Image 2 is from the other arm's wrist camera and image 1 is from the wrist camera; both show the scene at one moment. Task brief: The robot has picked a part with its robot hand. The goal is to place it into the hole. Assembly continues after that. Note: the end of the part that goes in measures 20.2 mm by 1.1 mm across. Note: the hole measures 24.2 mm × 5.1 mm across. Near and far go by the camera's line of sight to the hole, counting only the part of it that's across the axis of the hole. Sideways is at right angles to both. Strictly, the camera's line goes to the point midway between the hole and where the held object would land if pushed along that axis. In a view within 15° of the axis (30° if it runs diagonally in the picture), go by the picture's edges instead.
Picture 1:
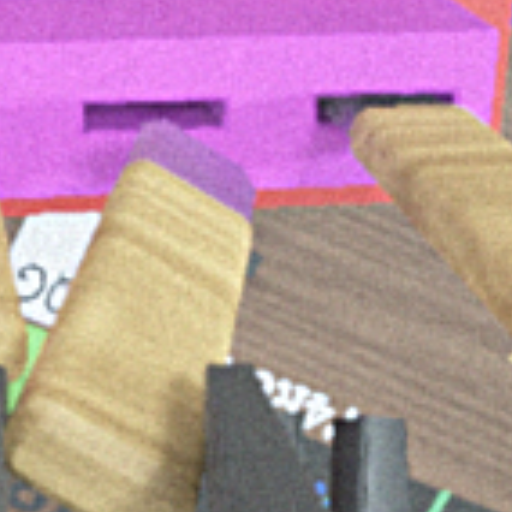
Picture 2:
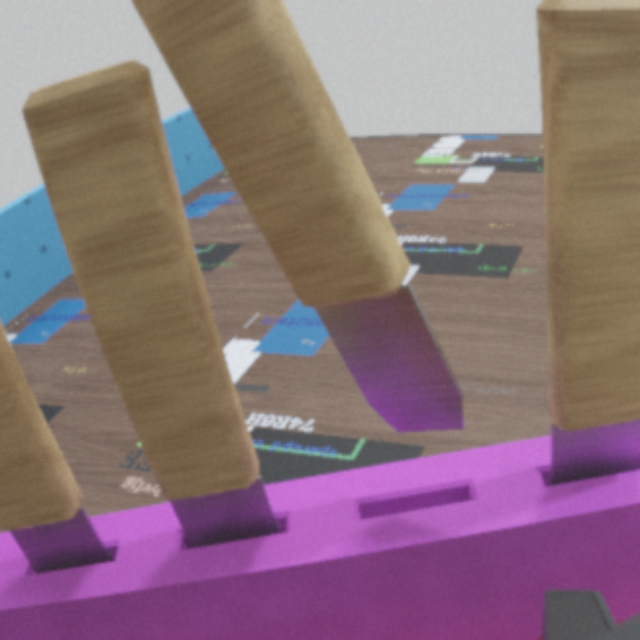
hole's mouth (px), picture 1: (154, 117)
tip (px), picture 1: (203, 144)
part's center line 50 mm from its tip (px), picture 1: (168, 254)
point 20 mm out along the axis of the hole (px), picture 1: (174, 152)
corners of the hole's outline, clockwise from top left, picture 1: (82, 104), (226, 100), (225, 129), (82, 134)
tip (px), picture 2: (429, 430)
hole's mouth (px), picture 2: (414, 499)
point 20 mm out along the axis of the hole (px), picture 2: (402, 423)
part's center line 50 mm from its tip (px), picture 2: (314, 208)
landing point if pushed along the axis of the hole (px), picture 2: (438, 494)
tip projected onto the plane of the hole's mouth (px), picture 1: (184, 115)

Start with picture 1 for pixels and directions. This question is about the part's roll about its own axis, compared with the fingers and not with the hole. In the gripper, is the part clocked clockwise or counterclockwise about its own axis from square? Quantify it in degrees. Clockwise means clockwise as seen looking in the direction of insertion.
clockwise, 31°

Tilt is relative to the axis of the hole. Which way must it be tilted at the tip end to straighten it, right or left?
left

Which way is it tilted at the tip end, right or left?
right

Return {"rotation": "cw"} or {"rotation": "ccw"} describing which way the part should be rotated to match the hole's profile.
{"rotation": "ccw"}

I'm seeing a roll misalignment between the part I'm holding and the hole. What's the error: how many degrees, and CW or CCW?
30° CW

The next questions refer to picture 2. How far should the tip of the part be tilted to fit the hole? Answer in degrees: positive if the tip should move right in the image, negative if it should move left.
-16°

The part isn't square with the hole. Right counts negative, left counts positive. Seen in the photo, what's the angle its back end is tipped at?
16°
